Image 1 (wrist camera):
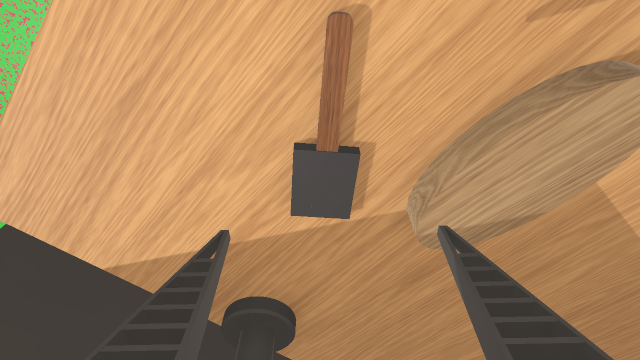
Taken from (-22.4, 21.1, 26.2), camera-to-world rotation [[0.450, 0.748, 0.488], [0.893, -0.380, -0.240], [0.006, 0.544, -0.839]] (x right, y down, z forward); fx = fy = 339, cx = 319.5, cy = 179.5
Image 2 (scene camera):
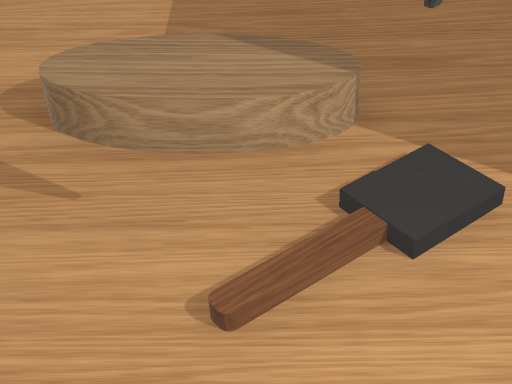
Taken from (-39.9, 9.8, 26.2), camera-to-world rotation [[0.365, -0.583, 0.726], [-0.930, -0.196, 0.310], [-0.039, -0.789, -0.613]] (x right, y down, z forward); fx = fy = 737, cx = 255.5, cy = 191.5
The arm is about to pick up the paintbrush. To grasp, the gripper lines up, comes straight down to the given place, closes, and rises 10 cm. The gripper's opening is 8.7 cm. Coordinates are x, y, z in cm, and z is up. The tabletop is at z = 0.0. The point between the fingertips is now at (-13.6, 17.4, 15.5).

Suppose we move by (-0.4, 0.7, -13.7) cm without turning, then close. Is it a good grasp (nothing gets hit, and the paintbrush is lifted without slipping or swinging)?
No.

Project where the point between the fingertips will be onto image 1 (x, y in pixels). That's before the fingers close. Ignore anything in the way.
(332, 102)
